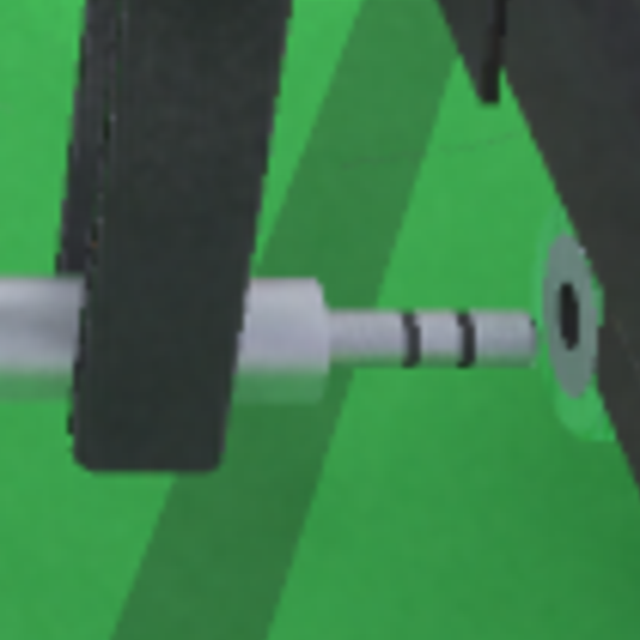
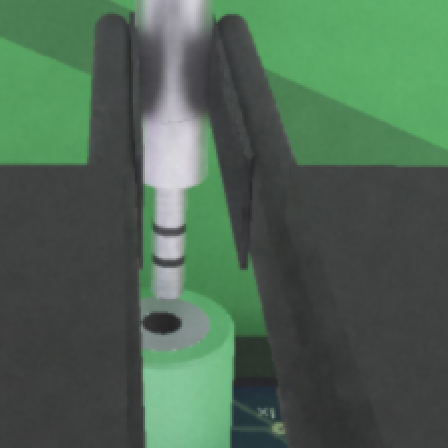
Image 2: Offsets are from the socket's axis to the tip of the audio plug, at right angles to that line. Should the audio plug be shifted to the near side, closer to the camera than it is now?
Yes

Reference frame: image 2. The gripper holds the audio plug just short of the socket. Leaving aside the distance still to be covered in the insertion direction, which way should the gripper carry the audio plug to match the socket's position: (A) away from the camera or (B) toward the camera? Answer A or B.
B

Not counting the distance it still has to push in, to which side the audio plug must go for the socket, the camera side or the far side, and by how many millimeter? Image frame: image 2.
To the camera side, 2.7 mm.
